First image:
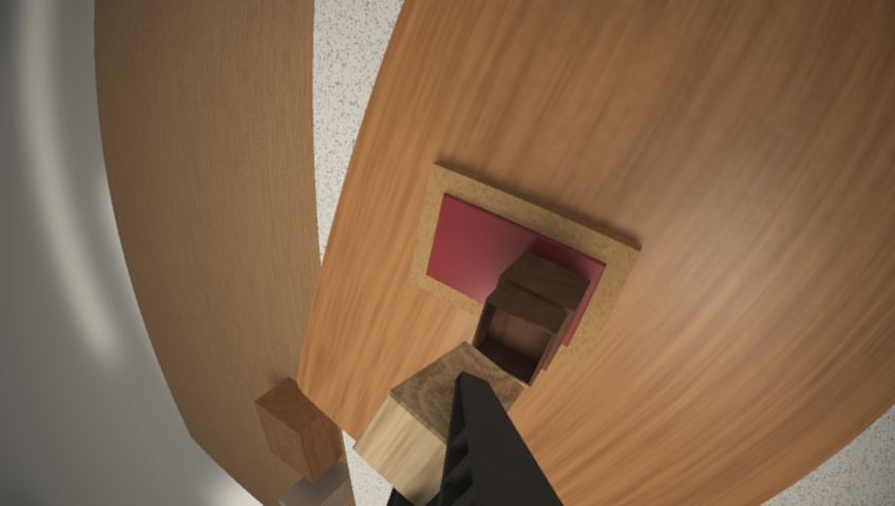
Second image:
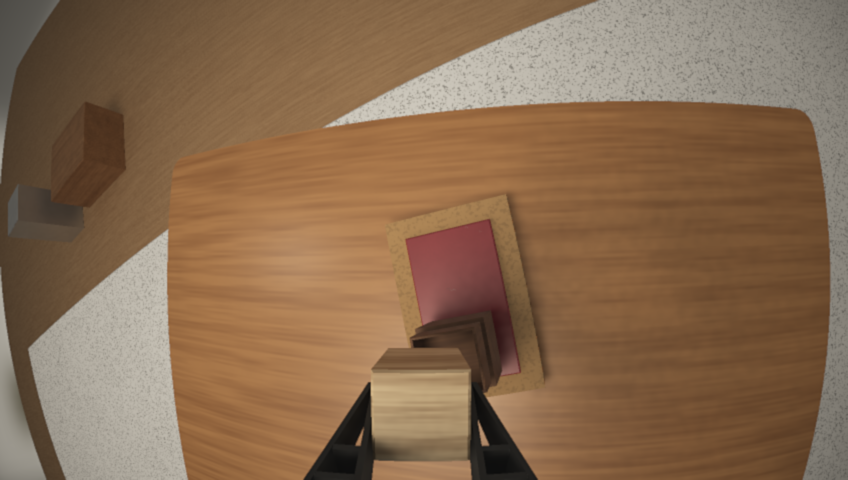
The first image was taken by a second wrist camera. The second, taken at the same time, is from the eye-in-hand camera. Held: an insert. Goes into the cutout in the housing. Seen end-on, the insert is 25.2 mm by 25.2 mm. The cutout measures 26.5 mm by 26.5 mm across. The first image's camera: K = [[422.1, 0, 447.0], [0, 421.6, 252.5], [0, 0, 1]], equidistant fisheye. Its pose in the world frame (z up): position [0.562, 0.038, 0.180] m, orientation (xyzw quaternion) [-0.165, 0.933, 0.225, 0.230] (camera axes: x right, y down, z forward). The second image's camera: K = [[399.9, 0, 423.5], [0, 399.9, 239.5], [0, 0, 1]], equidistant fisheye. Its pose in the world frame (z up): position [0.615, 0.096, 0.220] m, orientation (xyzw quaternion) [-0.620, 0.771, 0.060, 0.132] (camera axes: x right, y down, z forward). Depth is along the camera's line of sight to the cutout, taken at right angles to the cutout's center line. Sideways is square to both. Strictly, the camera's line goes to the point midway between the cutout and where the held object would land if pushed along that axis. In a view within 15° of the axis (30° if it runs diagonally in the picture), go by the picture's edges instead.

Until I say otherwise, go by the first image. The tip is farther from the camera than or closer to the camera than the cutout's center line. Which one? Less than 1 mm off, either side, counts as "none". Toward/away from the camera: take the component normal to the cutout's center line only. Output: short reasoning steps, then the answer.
The first image: tip at (475, 389), cutout at (509, 345)
The second image: tip at (423, 381), cutout at (447, 365)
Let g be the gap along the axis, d the offset away from the first image's camera, and s the offset to the right in the first image
s ≈ 0.3 mm
In the first image it looks 18.9 mm out along the axis: 0.64 g + 0.76 d = 18.9
In the second image it looks -2.2 mm across the axis (right is positive): -0.74 d + 0.67 s = -2.2
Solving: g = 25.7 mm, d = 3.2 mm
Answer: farther
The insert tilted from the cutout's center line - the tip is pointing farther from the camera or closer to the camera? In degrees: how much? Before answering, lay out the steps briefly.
Tip at (475, 389)
30 mm back along its center line: (434, 428)
If it were straight, that would be at (428, 447)
The difference has a component of 15.3 px closer to the camera
At about 1.9 px/mm, that's 15.3 / 1.9 = 8.1 mm
Its rear end leans asin(8.1 / 30) = 16° that way, so its tip points farther from the camera
Answer: 16° farther
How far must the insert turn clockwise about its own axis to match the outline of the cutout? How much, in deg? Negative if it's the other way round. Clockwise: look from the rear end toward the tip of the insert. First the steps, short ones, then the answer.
Across its tip, its midline runs from (449, 367) to (502, 411)
Matched to the cutout, that would run from (446, 372) to (506, 406)
So it's rolled about 11° clockwise
Answer: -11
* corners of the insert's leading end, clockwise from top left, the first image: (466, 342), (522, 387), (484, 432), (433, 390)
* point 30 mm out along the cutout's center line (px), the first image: (472, 391)
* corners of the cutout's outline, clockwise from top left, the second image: (412, 340), (472, 330), (483, 390), (424, 398)
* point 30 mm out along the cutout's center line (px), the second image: (428, 384)
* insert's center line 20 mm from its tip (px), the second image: (422, 394)
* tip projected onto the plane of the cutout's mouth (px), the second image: (440, 365)
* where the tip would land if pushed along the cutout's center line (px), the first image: (505, 350)
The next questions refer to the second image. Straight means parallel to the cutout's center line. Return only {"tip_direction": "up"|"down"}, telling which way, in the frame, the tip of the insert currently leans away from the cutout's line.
{"tip_direction": "down"}
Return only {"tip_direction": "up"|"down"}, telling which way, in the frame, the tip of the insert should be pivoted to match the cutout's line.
{"tip_direction": "up"}
